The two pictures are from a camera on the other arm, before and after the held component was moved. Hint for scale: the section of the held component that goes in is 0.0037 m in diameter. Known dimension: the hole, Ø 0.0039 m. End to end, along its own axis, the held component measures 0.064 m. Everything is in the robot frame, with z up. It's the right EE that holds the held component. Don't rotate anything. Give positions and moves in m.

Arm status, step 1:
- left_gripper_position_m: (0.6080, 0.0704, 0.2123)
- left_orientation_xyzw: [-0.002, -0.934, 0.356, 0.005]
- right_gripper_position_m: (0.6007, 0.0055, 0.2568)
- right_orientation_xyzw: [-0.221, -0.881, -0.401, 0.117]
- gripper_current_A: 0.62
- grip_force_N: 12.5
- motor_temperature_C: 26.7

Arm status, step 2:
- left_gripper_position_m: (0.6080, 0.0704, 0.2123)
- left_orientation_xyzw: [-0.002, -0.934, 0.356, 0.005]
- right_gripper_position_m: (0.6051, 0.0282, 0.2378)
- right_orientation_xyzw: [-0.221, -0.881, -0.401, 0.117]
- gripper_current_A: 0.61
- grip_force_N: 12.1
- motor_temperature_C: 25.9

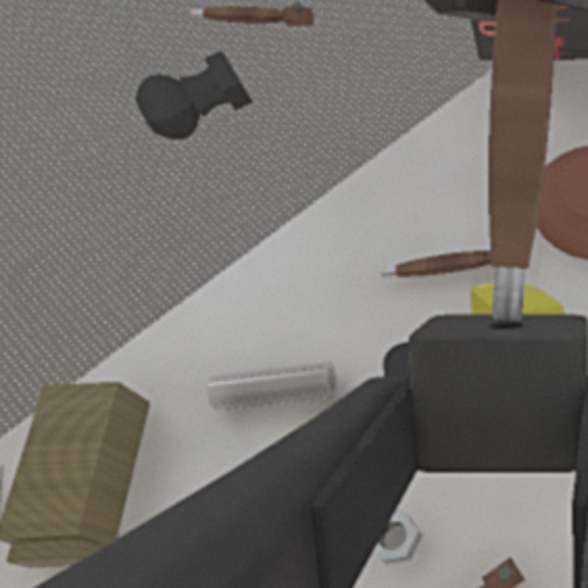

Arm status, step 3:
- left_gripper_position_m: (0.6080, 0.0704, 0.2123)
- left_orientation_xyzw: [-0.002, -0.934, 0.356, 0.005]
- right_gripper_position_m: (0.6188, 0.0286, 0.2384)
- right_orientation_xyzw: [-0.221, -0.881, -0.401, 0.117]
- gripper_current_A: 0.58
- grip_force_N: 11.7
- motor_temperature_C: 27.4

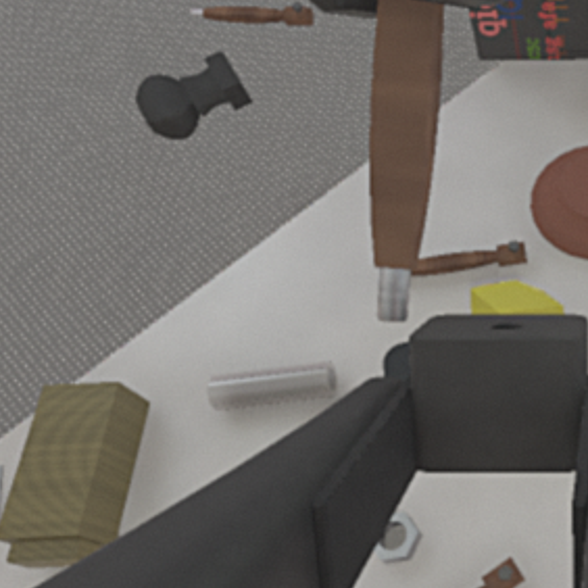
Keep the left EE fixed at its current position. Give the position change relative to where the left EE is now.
(0.0000, 0.0000, 0.0000)
